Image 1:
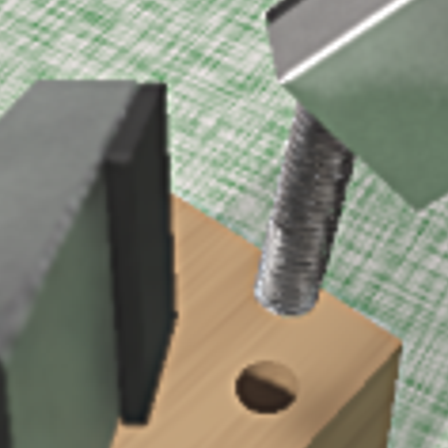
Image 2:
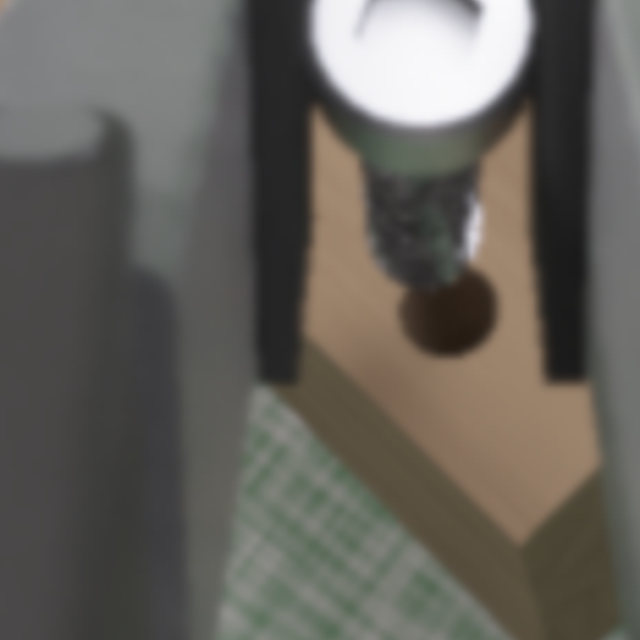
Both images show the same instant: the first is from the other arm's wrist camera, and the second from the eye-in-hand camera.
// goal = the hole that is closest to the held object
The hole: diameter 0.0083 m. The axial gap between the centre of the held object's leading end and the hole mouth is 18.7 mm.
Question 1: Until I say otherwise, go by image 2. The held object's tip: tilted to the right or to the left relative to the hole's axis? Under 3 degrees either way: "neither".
left
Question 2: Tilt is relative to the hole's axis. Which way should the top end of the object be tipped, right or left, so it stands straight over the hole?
It should be tipped left.
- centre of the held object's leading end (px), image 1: [285, 295]
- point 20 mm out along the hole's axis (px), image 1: [270, 289]
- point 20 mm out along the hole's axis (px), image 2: [419, 207]
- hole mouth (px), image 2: [448, 309]
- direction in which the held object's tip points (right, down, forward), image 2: [0.00, 0.37, 0.93]
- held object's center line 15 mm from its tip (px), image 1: [309, 200]
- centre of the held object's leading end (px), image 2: [421, 238]
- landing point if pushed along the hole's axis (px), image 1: [280, 386]
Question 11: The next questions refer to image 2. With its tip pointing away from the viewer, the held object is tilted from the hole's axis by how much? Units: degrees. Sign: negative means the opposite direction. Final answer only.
10.9
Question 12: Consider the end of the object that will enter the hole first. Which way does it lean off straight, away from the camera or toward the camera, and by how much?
Away from the camera, 10.9°
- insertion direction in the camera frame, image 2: [0.12, 0.52, 0.85]
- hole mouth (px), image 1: [267, 387]
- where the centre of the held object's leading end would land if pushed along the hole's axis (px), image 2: [448, 331]
